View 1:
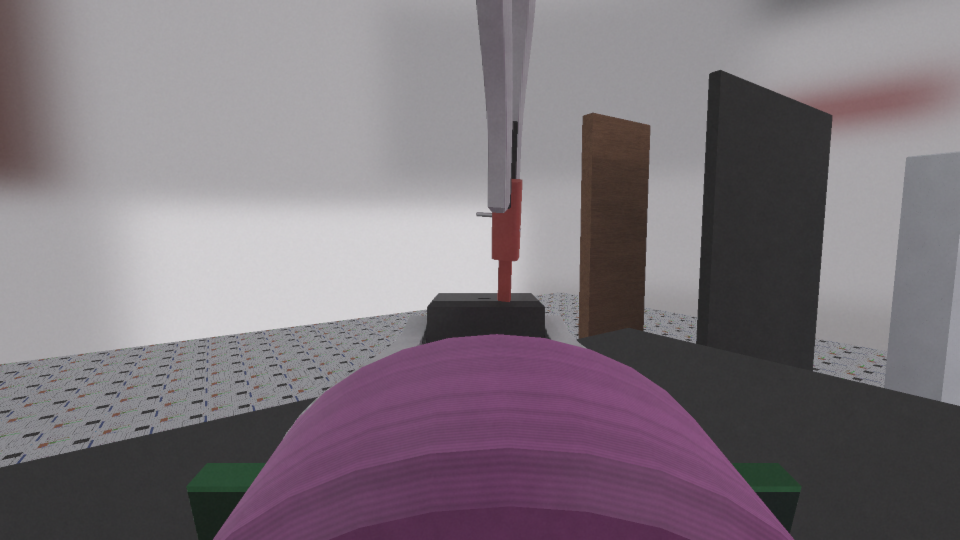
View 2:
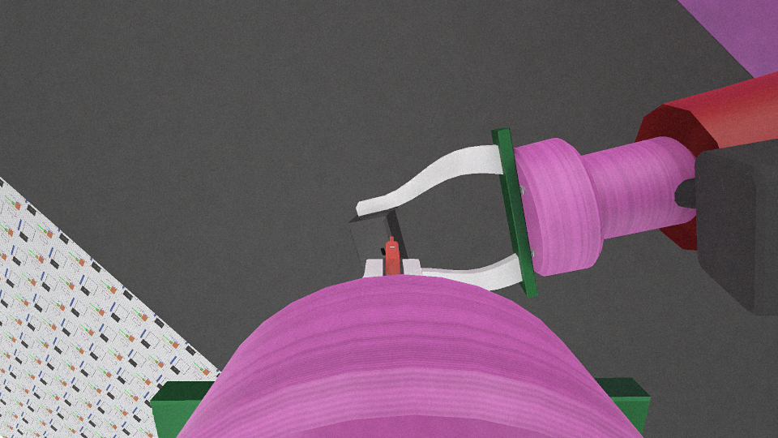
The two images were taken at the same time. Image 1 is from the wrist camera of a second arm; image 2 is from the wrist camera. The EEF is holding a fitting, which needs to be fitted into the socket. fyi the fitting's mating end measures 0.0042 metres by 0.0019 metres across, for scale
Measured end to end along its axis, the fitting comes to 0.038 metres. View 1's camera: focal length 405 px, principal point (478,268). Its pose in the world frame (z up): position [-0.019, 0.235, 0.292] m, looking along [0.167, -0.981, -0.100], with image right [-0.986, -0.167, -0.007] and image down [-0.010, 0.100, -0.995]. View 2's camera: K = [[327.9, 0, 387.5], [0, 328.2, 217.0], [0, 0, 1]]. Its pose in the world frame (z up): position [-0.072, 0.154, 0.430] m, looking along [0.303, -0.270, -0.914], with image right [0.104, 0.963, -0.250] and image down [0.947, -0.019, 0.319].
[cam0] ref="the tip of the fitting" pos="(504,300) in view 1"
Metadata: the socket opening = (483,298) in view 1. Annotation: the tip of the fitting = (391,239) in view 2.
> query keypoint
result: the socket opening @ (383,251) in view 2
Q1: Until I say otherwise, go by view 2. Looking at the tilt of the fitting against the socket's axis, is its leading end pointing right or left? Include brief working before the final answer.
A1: Leading end at (391,239)
30 mm back along its center line: (392,260)
If it were straight, that would be at (374,264)
The difference has a component of 17.9 px right
At about 2.08 px/mm, that's 17.9 / 2.08 = 8.6 mm
Its tail end leans asin(8.6 / 30) = 17° that way, so its leading end points left
Answer: left

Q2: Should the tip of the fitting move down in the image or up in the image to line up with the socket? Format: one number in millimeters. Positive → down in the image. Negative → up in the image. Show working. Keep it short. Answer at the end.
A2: Leading end at (391,239), socket at (383,251)
Gap along the axis ≈ 0.5 mm
Pushed straight in, it lands at (391,239)
Its miss has a component of 13.3 px up in the image
Scale that way ≈ 1.64 px/mm
Offset = 13.3 / 1.64 = 8.1 mm
Answer: +8.1

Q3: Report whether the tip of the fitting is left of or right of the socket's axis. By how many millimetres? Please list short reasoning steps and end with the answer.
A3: Leading end at (391,239), socket at (383,251)
Gap along the axis ≈ 0.5 mm
Pushed straight in, it lands at (391,239)
Its miss has a component of 8.8 px right
Scale that way ≈ 1.73 px/mm
Offset = 8.8 / 1.73 = 5.1 mm
Answer: right, 5.1 mm

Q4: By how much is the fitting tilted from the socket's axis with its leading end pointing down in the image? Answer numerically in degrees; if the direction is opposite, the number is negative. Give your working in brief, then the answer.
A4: Leading end at (391,239)
30 mm back along its center line: (392,260)
If it were straight, that would be at (374,264)
The difference has a component of 4.9 px up in the image
At about 1.94 px/mm, that's 4.9 / 1.94 = 2.5 mm
Its tail end leans asin(2.5 / 30) = 5° that way, so its leading end points down in the image
Answer: +5

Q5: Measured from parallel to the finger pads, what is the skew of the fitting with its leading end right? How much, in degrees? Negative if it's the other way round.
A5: 0
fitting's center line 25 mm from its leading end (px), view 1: (506,224)
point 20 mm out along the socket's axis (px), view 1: (483,239)
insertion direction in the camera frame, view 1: [0.00, 1.00, 0.07]
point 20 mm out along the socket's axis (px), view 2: (371,268)
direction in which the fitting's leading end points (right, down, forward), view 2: [0.00, -0.25, 0.97]
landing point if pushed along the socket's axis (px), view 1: (504,301)
